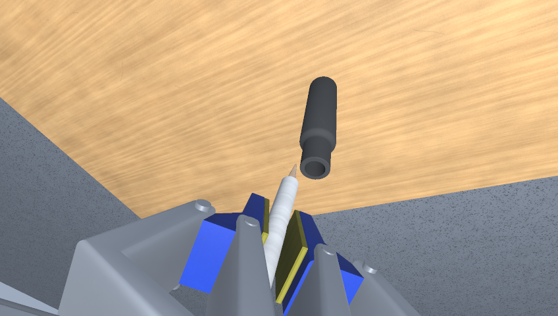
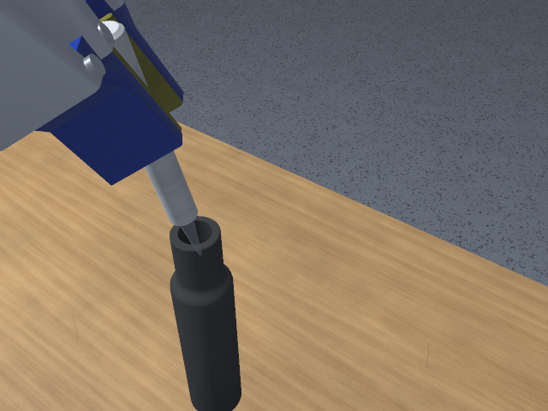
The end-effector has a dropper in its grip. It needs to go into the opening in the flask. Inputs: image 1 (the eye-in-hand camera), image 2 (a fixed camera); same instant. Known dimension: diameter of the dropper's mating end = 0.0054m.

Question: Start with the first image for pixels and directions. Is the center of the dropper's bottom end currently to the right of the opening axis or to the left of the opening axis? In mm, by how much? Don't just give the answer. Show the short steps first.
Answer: Tip at [296, 164], opening at [314, 169]
Gap along the axis ≈ 0.3 mm
Pushed straight in, it lands at [296, 163]
Its miss has a component of 19.3 px left
Scale that way ≈ 1.63 px/mm
Offset = 19.3 / 1.63 = 11.8 mm
Answer: 11.8 mm left
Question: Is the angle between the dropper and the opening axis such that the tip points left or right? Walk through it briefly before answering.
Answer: Tip at [296, 164]
50 mm back along its center line: [278, 217]
If it were straight, that would be at [283, 233]
The difference has a component of 5.7 px left
At about 2.15 px/mm, that's 5.7 / 2.15 = 2.7 mm
Its rear end leans asin(2.7 / 50) = 3° that way, so its tip points right
Answer: Right
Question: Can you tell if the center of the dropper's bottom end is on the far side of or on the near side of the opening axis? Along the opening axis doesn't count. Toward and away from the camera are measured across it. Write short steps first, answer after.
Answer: The first image: tip at [296, 164], opening at [314, 169]
The second image: tip at [200, 254], opening at [195, 232]
Let g be the gap along the axis, d the offset away from the first image's camera, and s the offset to the right in the first image
s ≈ -11.8 mm
In the first image it looks -1.7 mm out along the axis: 0.67 g + 0.74 d + 0.04 s = -1.7
In the second image it looks 0.9 mm across the axis (right is positive): 0.97 d - 0.24 s = 0.9
Solving: g = 0.4 mm, d = -2.0 mm
Answer: Near side
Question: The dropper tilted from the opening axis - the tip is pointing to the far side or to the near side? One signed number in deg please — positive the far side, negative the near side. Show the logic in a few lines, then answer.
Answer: If it were straight, the dropper would be seen about 42° from end-on
It's seen about 31° from end-on
Its rear end leans 42 - 31 = 11° to the near side, so its tip points to the far side
Answer: 11
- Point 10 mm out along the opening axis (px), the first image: [313, 180]
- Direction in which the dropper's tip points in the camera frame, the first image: [0.21, -0.48, 0.85]
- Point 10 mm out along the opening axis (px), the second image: [192, 211]
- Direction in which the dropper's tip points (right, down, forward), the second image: [0.17, 0.65, 0.74]
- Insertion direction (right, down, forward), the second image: [0.01, 0.75, 0.66]
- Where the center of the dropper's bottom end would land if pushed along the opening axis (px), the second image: [200, 255]
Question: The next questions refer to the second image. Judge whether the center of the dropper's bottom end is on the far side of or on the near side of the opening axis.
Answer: Near side
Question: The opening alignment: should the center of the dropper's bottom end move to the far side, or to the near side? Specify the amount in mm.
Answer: 12.0 mm to the far side
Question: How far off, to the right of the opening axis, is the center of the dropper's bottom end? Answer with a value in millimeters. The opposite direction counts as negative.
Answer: 0.9
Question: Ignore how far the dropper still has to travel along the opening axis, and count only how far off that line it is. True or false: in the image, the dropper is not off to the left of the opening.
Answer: True
